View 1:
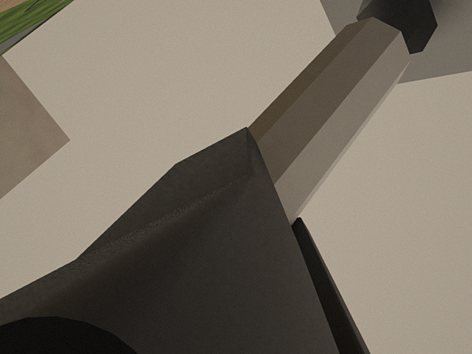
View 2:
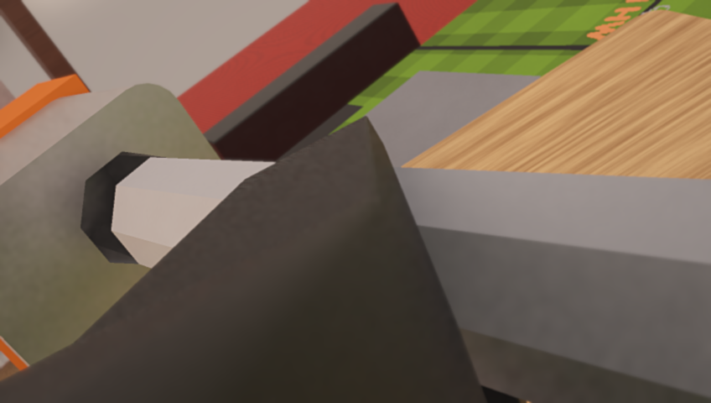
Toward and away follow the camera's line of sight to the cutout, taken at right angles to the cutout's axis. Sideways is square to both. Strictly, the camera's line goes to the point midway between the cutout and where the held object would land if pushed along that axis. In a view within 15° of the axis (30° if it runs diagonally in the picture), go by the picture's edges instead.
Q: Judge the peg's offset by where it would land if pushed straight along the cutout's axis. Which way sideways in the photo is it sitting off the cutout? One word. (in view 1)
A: right

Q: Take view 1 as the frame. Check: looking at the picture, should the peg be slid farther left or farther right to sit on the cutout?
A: Farther left
